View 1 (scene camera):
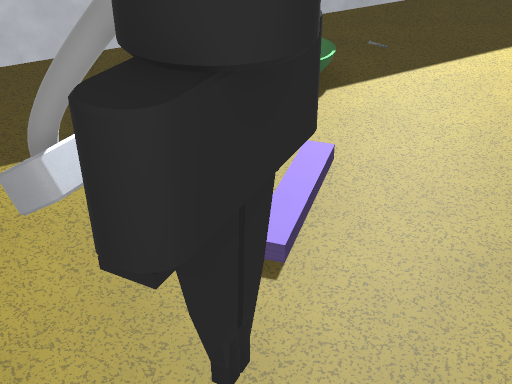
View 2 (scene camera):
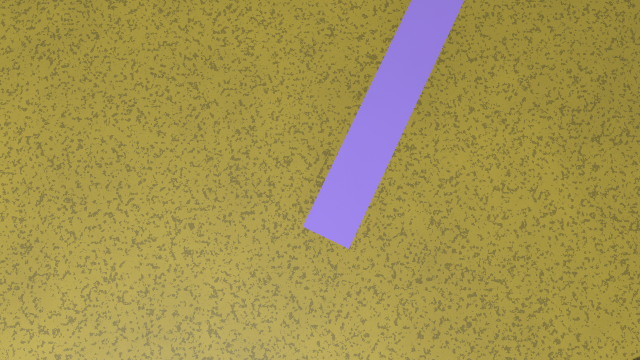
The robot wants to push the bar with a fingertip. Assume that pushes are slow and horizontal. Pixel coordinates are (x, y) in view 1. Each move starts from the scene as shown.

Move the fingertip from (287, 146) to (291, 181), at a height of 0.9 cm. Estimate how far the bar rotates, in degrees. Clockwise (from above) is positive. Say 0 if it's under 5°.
9

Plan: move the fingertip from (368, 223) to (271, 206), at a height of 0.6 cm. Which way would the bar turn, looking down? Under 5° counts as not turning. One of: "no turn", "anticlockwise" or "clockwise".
clockwise

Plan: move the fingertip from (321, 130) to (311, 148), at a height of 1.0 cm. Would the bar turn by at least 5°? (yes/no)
no
